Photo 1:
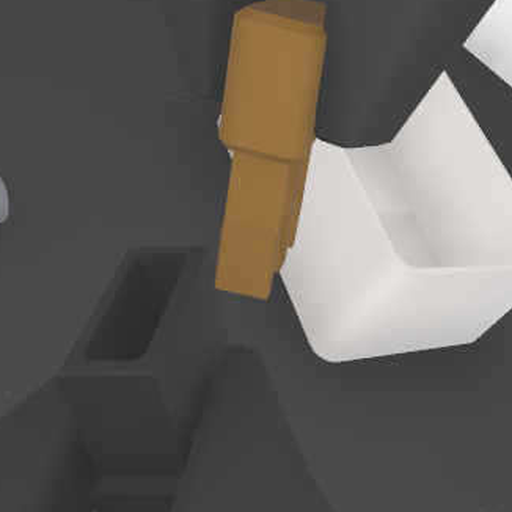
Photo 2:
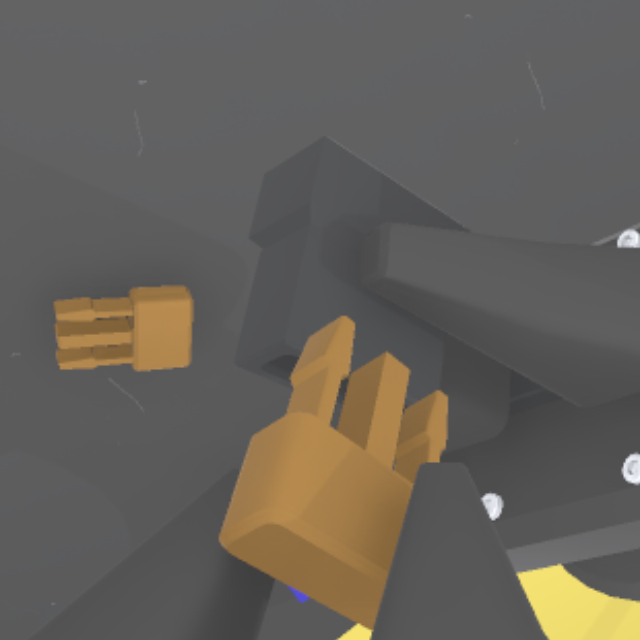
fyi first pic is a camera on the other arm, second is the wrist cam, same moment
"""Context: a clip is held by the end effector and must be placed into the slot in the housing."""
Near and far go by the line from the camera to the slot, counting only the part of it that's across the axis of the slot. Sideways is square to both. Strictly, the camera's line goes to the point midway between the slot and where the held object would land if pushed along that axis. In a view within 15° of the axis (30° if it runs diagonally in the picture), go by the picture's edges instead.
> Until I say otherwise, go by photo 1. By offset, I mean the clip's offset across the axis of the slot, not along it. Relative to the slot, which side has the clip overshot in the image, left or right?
Right
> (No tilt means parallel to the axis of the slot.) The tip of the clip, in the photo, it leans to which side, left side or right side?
left
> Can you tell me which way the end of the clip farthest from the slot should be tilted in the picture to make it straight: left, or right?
Left
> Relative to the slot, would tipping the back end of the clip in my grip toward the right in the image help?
No
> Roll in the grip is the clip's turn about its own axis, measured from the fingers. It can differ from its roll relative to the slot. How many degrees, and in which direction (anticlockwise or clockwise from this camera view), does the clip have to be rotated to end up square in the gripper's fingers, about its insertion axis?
32°, clockwise
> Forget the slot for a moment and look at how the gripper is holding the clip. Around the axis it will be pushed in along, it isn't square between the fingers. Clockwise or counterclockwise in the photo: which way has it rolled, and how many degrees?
counterclockwise, 32 degrees
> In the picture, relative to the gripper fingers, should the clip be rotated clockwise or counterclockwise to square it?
It should be rotated clockwise.
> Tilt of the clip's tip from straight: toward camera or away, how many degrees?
Toward, 6°
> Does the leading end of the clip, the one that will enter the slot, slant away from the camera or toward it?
toward
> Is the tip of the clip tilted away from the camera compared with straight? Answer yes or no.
no
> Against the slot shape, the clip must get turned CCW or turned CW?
CCW
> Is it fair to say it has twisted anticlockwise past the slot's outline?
No
